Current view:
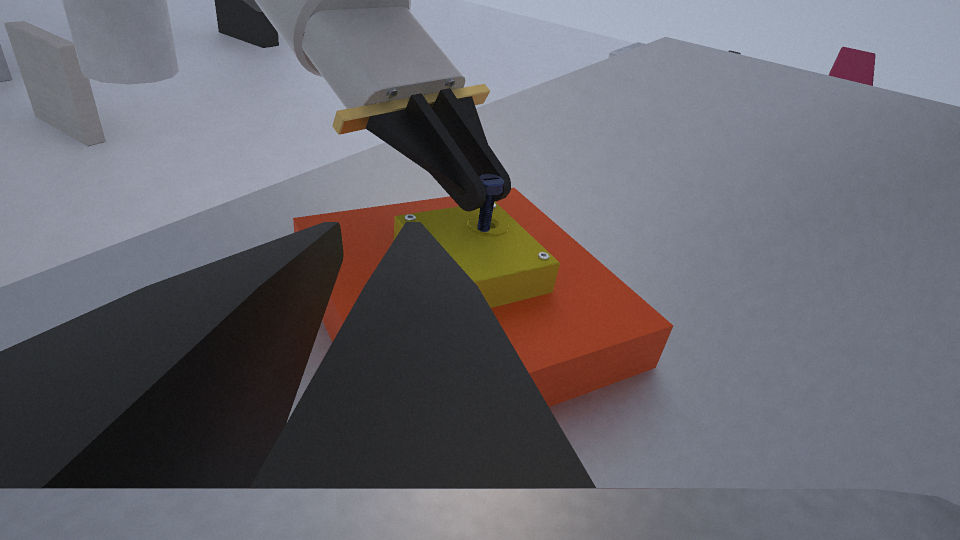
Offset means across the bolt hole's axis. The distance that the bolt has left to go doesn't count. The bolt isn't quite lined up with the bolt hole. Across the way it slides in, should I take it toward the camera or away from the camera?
away
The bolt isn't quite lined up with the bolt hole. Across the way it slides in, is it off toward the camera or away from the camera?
toward
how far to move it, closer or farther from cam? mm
farther, 10 mm
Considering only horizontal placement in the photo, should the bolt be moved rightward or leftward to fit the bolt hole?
It should be moved rightward.
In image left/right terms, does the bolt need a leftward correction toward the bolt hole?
No
